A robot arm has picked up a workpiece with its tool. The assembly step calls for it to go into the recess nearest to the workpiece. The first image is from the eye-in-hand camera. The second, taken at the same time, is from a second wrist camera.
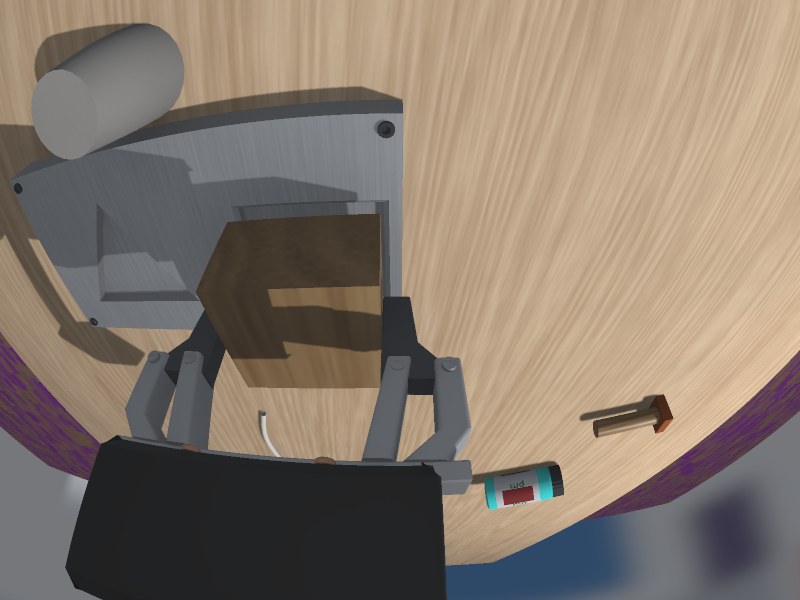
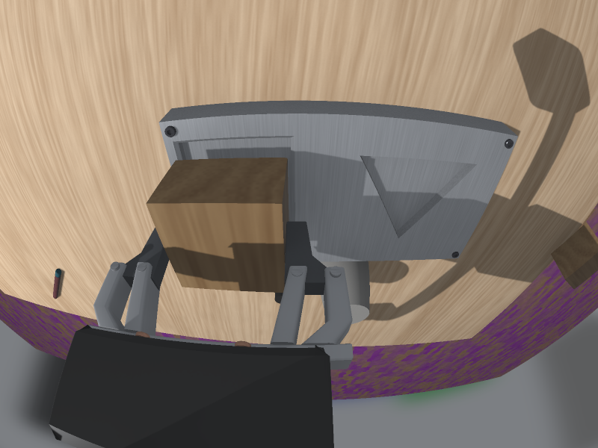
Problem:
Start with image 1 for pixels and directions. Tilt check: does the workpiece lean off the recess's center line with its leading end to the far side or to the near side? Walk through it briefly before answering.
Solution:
Leading end at (312, 274)
30 mm back along its center line: (301, 334)
If it were straight, that would be at (298, 331)
The difference has a component of 1.9 px to the far side
At about 1.83 px/mm, that's 1.9 / 1.83 = 1.0 mm
Its rear end leans asin(1.0 / 30) = 2° that way, so its leading end points to the near side
Final answer: Near side
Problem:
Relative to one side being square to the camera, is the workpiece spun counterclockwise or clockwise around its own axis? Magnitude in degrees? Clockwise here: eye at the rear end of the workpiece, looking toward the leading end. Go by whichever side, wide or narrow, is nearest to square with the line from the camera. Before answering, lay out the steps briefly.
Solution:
Across its leading end, its midline runs from (246, 277) to (382, 272)
Square to the camera, that would run from (244, 262) to (380, 286)
So it's rolled about 16° counterclockwise
Final answer: Counterclockwise, 16 degrees
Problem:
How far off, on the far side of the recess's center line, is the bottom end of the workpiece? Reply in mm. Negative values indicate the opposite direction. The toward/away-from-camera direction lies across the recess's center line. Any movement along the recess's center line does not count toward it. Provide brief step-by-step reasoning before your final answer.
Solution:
Image 1: leading end at (312, 274), recess at (316, 265)
Image 2: leading end at (235, 204), recess at (238, 187)
Let g be the gap along the axis, d the offset away from image 1's camera, and s the offset to the right in image 1
s ≈ -0.9 mm
In image 1 it looks 3.9 mm out along the axis: 0.65 g + 0.76 d = 3.9
In image 2 it looks 8.9 mm out along the axis: 0.62 g - 0.78 d = 8.9
Solving: g = 10.0 mm, d = -3.4 mm
Final answer: -3.4
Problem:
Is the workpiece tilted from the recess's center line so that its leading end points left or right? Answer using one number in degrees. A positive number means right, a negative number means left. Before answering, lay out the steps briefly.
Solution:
Leading end at (312, 274)
30 mm back along its center line: (301, 334)
If it were straight, that would be at (298, 331)
The difference has a component of 3.7 px right
At about 2.88 px/mm, that's 3.7 / 2.88 = 1.3 mm
Its rear end leans asin(1.3 / 30) = 2° that way, so its leading end points left
Final answer: -2
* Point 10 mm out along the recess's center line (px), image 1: (312, 281)
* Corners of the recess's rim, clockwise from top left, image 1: (236, 210), (383, 204), (386, 313), (267, 312)
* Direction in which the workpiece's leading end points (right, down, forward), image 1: [-0.03, -0.75, 0.66]
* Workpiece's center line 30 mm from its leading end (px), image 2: (223, 245)
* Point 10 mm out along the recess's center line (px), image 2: (235, 199)
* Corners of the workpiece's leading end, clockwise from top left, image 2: (175, 160), (287, 157), (289, 243), (198, 240)
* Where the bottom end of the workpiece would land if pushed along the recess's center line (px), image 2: (238, 193)
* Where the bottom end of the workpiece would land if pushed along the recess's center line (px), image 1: (315, 258)
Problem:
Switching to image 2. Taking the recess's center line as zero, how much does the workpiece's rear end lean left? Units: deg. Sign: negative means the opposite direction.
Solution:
2
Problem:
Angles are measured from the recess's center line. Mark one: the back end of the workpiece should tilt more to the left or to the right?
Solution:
right
